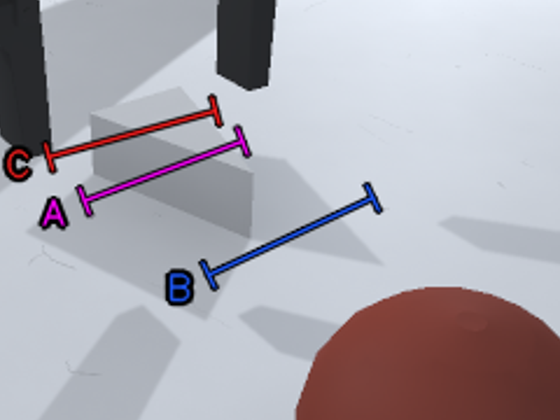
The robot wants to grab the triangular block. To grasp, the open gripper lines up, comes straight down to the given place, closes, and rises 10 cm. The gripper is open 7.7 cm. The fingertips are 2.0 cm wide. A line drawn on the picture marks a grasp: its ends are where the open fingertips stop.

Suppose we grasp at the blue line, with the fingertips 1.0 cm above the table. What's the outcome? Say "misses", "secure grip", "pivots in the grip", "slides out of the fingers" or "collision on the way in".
misses
